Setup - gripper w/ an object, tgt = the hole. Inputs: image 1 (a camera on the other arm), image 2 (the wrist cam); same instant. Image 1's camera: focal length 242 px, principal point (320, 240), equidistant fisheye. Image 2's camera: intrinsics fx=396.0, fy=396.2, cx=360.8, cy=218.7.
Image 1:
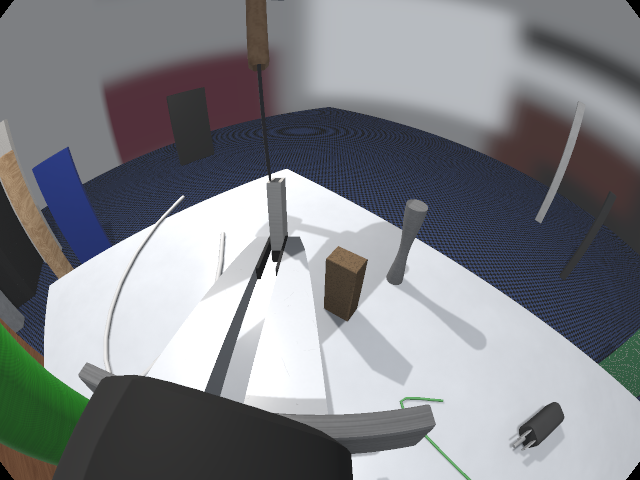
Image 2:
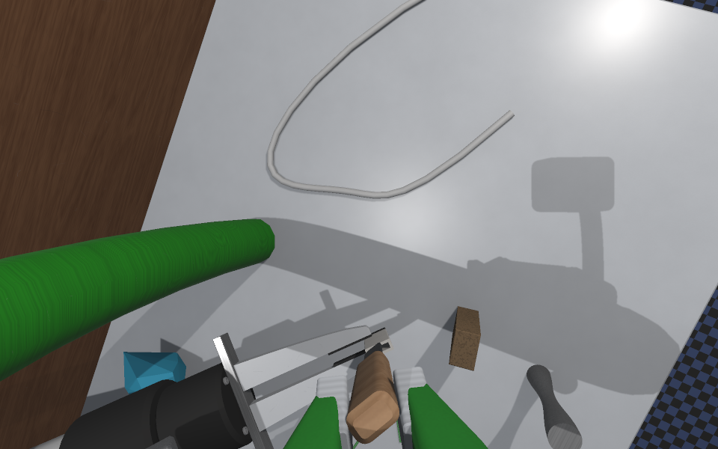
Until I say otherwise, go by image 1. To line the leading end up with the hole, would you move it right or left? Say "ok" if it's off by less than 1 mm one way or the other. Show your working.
Leading end at (270, 180), hole at (276, 179)
Gap along the axis ≈ 0.4 mm
Pushed straight in, it lands at (270, 181)
Its miss has a component of 6.4 px left
Scale that way ≈ 2.03 px/mm
Offset = 6.4 / 2.03 = 3.2 mm
Answer: Right
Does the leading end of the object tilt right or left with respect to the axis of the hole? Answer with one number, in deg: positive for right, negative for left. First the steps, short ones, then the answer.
Leading end at (270, 180)
50 mm back along its center line: (259, 79)
If it were straight, that would be at (267, 78)
The difference has a component of 8.2 px left
At about 2.13 px/mm, that's 8.2 / 2.13 = 3.8 mm
Its rear end leans asin(3.8 / 50) = 4° that way, so its leading end points right
Answer: 4
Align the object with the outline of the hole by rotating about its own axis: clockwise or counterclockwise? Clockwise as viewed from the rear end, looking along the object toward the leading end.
Clockwise
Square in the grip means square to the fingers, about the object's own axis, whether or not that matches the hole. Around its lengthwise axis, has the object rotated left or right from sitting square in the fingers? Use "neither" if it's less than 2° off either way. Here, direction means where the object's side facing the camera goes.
Right
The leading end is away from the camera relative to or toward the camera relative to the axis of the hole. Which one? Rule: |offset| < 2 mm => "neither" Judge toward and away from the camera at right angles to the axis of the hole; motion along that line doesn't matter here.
Toward
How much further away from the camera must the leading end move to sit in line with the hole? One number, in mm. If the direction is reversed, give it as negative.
2.4
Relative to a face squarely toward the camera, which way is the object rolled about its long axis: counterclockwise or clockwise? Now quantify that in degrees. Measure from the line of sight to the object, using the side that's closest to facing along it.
1° counterclockwise
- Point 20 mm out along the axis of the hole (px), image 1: (275, 139)
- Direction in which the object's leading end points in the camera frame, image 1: [0.08, 0.91, 0.40]
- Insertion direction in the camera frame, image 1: [0.00, 0.92, 0.39]
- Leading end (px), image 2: (373, 347)
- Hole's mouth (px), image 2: (379, 349)
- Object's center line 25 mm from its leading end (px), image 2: (373, 354)
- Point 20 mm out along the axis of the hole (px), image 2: (381, 357)
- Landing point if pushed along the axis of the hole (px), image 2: (373, 347)
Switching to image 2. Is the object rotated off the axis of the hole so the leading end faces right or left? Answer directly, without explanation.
Right
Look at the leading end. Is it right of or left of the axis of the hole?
Left
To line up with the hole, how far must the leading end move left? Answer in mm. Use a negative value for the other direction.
-3.8
